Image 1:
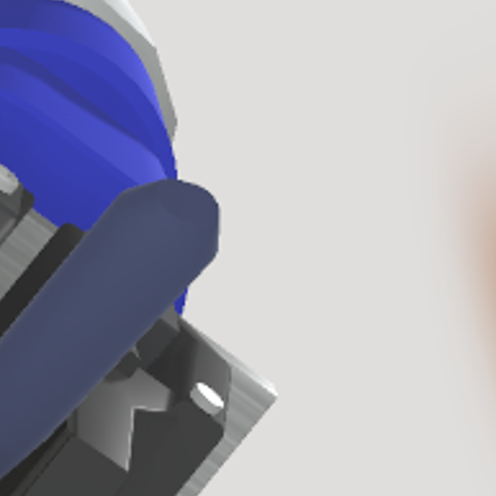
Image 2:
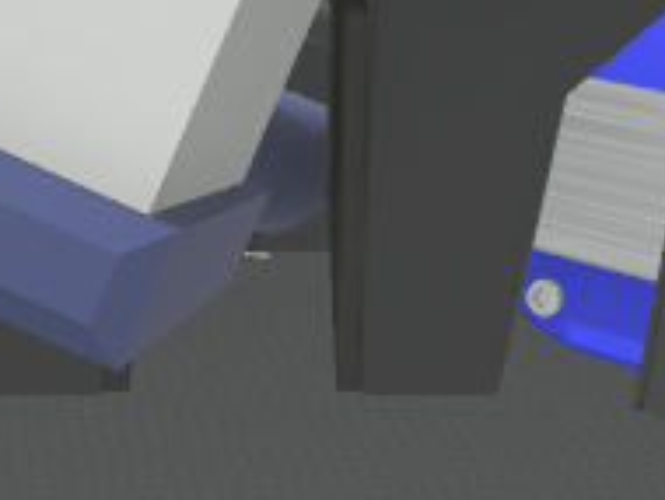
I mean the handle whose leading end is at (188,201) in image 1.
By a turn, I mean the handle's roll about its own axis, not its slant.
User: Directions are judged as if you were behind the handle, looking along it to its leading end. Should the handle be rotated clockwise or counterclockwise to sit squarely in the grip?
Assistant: Counterclockwise
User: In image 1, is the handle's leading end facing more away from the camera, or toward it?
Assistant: Toward
